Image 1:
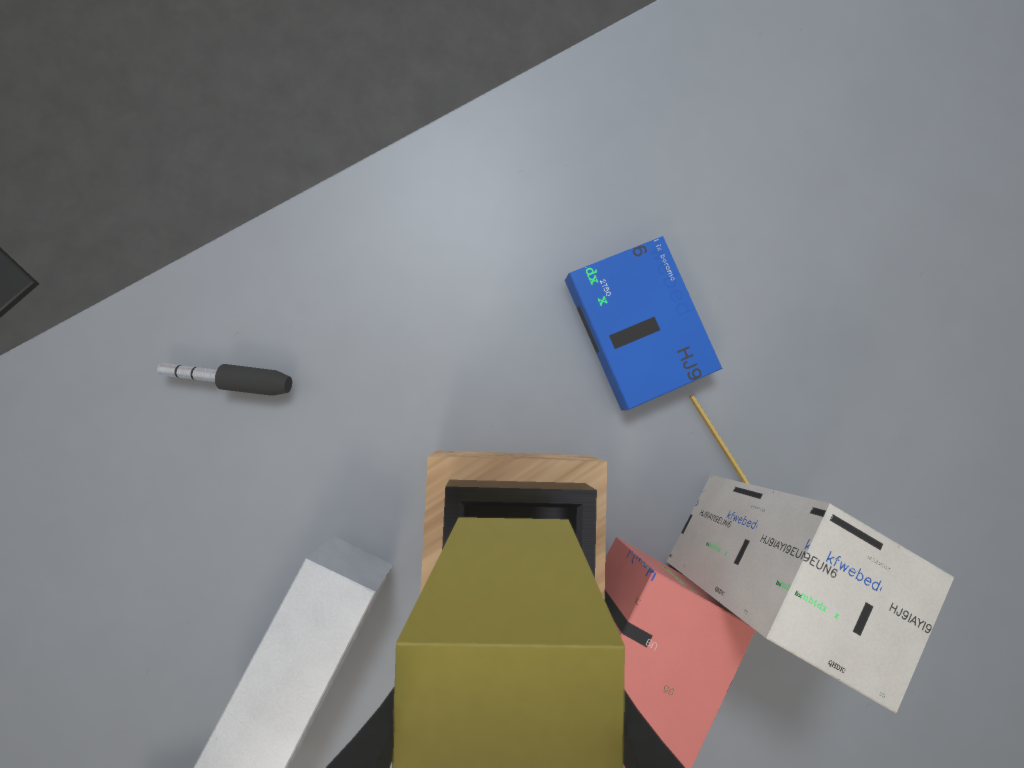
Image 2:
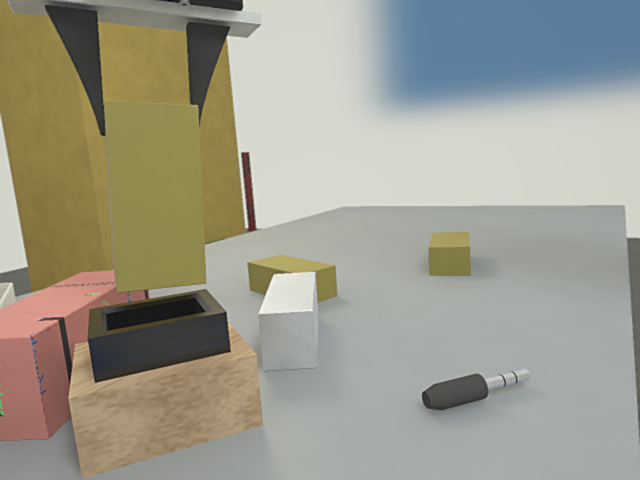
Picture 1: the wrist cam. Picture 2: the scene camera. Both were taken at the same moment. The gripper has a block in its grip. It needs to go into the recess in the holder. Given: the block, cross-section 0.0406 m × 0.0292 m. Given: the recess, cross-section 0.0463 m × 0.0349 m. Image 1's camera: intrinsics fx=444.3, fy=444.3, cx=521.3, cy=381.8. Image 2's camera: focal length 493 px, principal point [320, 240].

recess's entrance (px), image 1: [519, 552]
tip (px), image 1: [512, 558]
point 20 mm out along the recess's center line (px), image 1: [524, 568]
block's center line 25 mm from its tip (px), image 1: [512, 586]
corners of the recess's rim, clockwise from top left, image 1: [463, 506], [577, 508], [575, 597], [459, 597]
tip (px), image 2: [159, 283]
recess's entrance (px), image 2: [155, 310]
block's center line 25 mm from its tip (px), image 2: [156, 233]
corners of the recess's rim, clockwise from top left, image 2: [105, 310], [194, 294], [207, 310], [106, 329]
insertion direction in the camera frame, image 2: [0.07, 0.98, 0.18]
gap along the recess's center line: 14.0 mm
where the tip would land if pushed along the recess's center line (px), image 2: [163, 309]
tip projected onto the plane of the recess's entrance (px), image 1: [510, 547]

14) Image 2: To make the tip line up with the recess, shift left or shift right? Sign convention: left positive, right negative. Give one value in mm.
4.0

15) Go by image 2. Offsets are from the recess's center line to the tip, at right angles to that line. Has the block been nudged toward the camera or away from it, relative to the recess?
Toward it

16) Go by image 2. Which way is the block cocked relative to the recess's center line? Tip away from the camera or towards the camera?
towards

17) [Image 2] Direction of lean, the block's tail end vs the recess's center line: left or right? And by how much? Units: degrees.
4° right

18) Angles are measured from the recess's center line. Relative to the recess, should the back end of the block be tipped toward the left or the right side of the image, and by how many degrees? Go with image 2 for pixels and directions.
Toward the left side, 4 degrees

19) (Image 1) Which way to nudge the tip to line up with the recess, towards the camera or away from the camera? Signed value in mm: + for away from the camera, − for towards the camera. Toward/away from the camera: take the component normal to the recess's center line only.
2.8

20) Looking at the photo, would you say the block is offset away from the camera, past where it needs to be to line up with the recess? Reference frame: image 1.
No

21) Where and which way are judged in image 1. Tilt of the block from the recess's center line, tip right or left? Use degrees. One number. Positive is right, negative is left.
5

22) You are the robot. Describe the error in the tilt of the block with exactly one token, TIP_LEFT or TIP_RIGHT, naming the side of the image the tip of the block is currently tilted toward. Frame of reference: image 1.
TIP_RIGHT
